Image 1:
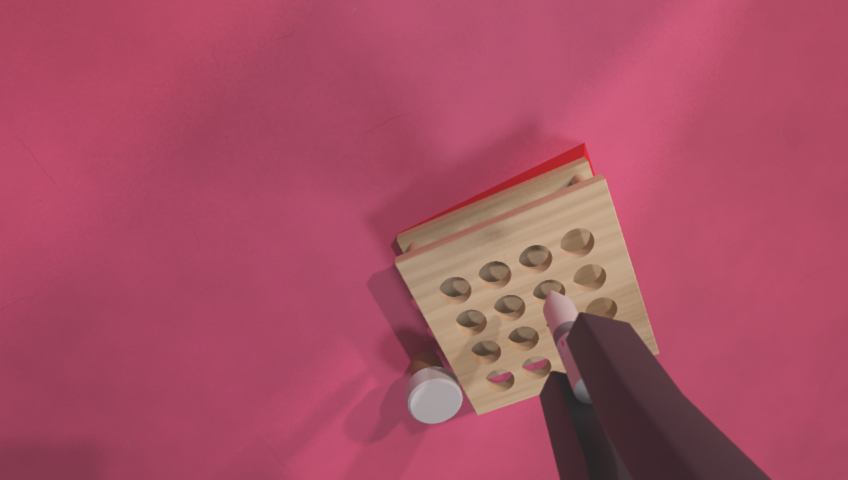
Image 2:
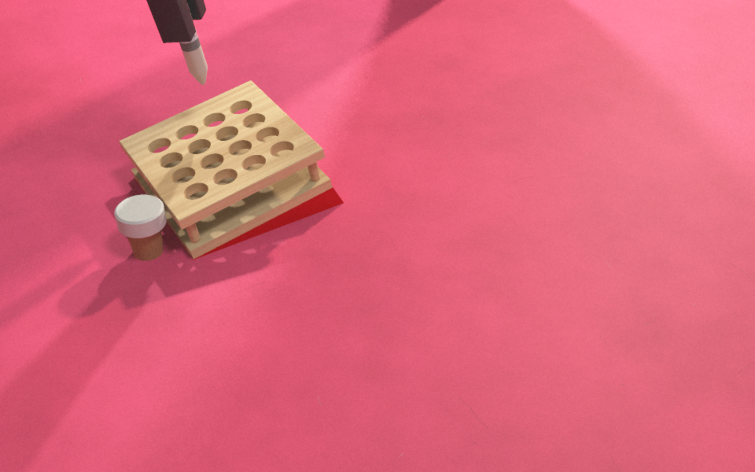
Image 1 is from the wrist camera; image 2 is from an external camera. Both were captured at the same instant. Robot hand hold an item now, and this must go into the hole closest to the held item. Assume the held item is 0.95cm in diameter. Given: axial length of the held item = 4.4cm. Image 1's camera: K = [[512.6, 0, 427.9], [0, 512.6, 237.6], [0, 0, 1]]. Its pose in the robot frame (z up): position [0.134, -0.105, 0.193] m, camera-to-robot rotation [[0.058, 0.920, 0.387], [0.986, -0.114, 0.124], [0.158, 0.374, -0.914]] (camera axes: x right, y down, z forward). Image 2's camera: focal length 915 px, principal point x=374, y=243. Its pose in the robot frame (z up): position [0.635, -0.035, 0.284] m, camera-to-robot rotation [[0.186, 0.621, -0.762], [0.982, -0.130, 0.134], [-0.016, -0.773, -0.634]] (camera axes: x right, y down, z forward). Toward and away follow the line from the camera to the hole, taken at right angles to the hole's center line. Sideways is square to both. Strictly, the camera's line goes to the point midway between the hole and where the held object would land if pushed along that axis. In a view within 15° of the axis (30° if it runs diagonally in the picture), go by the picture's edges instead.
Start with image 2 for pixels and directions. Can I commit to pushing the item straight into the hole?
Yes. It's lined up and straight, so push it straight in.
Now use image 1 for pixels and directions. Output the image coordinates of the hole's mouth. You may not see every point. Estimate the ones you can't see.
x=535, y=259
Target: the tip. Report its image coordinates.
x=551, y=293
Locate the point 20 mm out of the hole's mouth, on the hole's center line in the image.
x=548, y=288
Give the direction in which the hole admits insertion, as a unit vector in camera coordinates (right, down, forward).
[-0.02, -0.44, 0.90]
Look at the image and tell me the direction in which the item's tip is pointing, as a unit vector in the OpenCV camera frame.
[-0.02, -0.44, 0.90]
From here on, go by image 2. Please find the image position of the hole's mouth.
x=214, y=119
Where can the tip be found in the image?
x=203, y=83
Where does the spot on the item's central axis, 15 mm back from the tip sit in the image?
x=194, y=58
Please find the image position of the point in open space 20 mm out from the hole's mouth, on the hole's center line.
x=203, y=88
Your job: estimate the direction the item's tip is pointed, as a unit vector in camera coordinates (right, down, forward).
[0.15, 0.71, 0.69]
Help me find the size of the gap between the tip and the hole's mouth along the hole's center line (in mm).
22.8
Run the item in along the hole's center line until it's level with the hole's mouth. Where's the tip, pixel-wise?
x=215, y=119
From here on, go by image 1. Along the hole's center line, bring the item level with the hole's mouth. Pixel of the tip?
x=536, y=260
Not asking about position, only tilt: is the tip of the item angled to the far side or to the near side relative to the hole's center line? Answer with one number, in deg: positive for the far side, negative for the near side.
0.0
